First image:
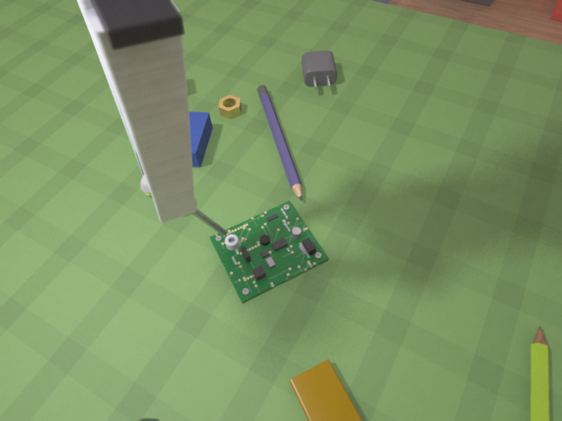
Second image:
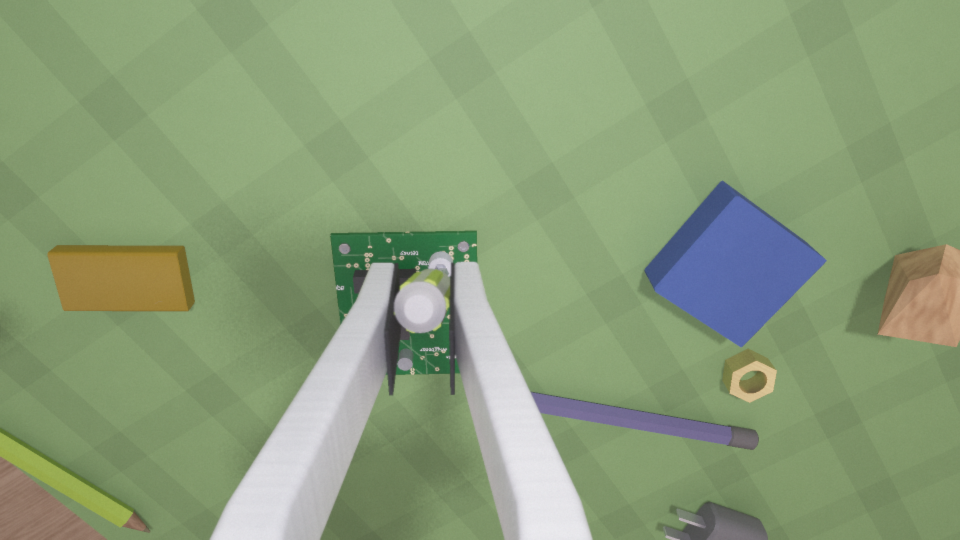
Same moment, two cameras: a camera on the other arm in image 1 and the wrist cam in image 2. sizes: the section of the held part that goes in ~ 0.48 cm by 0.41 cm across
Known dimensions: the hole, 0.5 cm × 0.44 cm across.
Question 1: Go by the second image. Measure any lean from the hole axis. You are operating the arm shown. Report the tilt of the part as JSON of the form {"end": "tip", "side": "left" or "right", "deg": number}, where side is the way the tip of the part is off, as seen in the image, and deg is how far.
{"end": "tip", "side": "right", "deg": 4}
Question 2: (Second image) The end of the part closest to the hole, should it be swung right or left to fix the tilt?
It should be swung left.
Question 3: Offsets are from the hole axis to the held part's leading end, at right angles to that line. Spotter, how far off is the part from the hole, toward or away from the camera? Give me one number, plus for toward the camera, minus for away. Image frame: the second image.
+3.1 mm
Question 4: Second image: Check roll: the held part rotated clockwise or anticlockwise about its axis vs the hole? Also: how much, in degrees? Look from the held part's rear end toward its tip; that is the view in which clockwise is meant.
1° clockwise
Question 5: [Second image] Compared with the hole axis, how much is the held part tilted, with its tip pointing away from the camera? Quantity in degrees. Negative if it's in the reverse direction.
20
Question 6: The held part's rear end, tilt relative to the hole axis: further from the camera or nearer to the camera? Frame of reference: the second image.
nearer
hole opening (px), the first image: (231,239)
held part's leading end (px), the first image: (224,233)
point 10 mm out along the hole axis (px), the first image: (229,232)
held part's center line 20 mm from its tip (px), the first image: (211,223)
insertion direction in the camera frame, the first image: [0.05, 0.58, 0.81]
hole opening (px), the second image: (440,269)
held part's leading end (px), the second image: (443,273)
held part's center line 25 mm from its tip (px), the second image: (438,280)
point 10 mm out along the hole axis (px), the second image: (439,280)
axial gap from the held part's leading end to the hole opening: 9.7 mm
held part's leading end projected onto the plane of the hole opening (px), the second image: (443,262)
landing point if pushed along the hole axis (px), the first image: (226,240)
